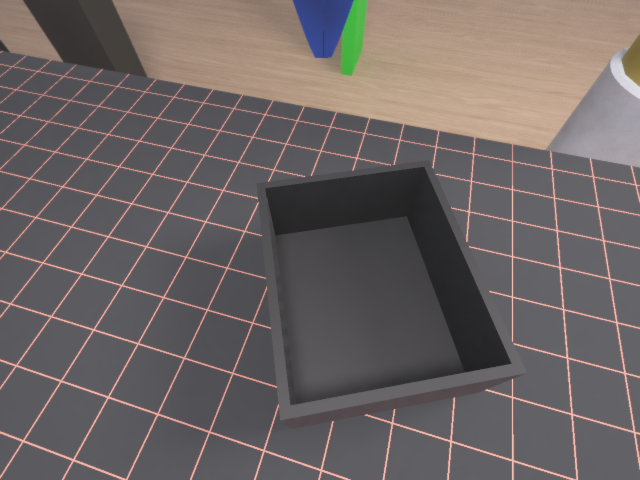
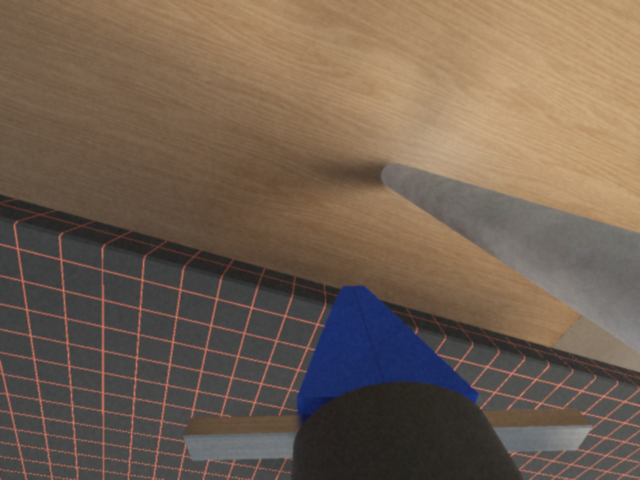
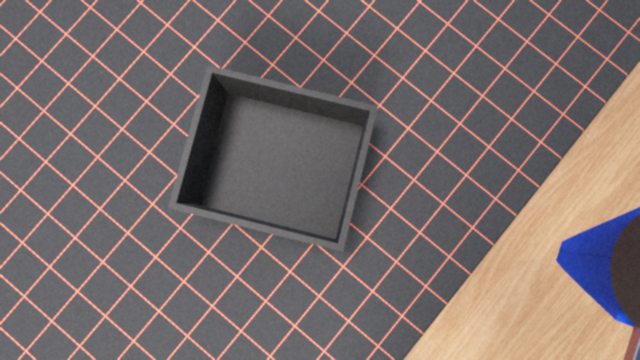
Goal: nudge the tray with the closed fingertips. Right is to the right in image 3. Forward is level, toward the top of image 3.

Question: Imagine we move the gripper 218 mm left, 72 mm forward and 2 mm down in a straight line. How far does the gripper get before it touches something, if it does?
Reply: About 133 mm
